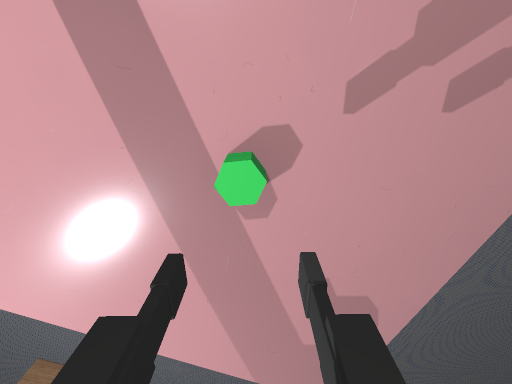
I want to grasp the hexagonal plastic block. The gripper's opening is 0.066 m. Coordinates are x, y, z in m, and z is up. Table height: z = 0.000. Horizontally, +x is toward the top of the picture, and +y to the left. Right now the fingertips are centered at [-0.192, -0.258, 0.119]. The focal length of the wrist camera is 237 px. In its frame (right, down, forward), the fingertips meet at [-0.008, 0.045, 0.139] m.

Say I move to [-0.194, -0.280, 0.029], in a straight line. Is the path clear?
No.

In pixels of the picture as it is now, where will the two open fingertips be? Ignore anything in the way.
[236, 206] and [306, 205]

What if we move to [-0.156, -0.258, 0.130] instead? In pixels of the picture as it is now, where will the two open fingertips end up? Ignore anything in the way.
[170, 223] and [307, 222]

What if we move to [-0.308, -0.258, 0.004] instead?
[222, 282] and [276, 282]
